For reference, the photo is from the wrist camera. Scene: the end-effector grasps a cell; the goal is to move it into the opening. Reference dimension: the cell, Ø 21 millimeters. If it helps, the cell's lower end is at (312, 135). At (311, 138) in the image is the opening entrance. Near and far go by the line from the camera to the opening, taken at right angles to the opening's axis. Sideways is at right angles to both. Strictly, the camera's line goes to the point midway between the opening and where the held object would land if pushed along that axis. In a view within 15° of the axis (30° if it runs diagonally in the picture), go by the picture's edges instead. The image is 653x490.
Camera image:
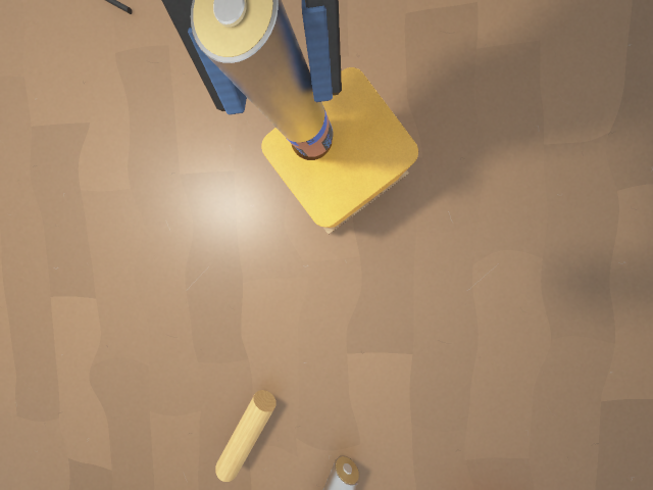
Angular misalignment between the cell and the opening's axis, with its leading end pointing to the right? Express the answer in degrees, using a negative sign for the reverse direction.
5
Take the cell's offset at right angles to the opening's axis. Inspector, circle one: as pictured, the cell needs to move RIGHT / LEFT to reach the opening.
Left
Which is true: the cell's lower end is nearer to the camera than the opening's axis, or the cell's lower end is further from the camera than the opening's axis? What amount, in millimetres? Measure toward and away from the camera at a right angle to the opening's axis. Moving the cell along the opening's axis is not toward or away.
2 mm nearer
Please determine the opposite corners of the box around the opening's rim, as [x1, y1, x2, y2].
[290, 116, 332, 160]
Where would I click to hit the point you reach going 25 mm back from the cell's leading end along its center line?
(297, 112)
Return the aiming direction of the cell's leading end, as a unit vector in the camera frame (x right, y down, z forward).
[0.19, -0.07, 0.98]
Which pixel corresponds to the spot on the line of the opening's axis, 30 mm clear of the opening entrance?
(299, 109)
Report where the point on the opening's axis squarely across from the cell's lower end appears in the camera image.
(309, 133)
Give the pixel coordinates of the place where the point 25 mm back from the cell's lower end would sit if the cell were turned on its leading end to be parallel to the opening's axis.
(303, 111)
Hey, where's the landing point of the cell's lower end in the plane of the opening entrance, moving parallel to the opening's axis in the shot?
(314, 140)
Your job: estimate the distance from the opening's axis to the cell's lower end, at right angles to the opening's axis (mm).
2
